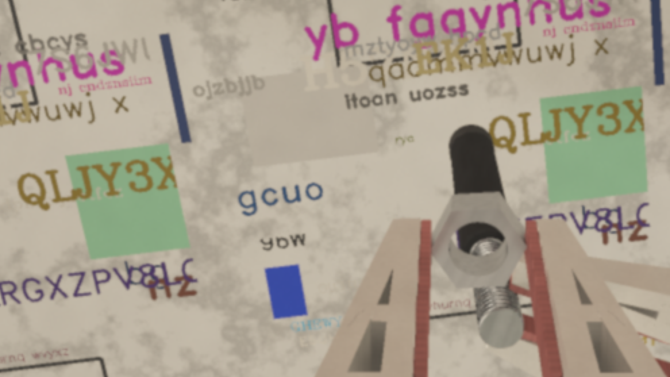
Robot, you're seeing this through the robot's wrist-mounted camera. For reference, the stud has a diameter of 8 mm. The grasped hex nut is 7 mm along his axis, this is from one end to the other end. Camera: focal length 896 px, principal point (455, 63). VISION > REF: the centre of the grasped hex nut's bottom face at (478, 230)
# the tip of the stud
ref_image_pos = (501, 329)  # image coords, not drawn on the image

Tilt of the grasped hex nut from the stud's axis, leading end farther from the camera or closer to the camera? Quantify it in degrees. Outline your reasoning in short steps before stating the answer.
Leading end at (478, 230)
10 mm back along its center line: (478, 258)
If it were straight, that would be at (482, 260)
The difference has a component of 1.8 px closer to the camera
At about 6.1 px/mm, that's 1.8 / 6.1 = 0.3 mm
Its back end leans asin(0.3 / 10) = 2° that way, so its leading end points farther from the camera
So: farther, 2°
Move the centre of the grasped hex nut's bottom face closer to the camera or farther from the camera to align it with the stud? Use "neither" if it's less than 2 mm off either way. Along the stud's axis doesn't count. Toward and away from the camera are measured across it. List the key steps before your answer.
Leading end at (478, 230), stud at (501, 329)
Gap along the axis ≈ 2.9 mm
Pushed straight on, it lands at (477, 222)
Its miss has a component of 109.6 px closer to the camera
Scale that way ≈ 5.44 px/mm
Offset = 109.6 / 5.44 = 20.1 mm
So: farther
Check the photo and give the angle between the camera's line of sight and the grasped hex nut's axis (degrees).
25°
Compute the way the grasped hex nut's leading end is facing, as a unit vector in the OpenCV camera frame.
[0.03, -0.25, 0.97]
